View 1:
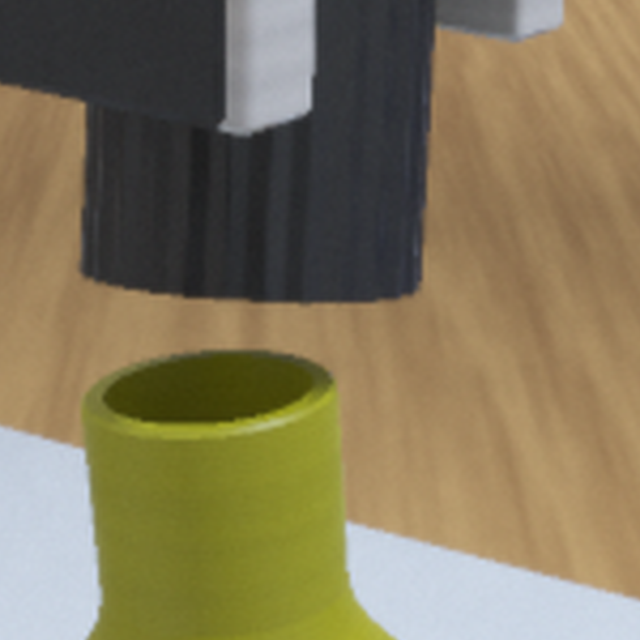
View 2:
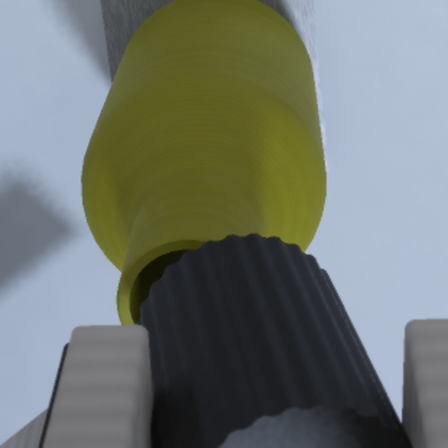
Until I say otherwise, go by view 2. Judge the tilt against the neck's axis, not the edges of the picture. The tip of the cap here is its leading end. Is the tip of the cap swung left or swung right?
It's swung left.
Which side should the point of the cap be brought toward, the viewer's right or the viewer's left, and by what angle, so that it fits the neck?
The viewer's right, 12°
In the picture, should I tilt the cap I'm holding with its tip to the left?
No
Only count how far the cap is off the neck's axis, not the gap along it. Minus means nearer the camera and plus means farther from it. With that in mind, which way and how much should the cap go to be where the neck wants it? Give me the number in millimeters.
+1.1 mm
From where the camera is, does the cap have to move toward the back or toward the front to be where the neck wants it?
back
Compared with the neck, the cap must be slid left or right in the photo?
Left
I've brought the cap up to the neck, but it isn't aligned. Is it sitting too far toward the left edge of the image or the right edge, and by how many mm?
The right edge, 6.0 mm
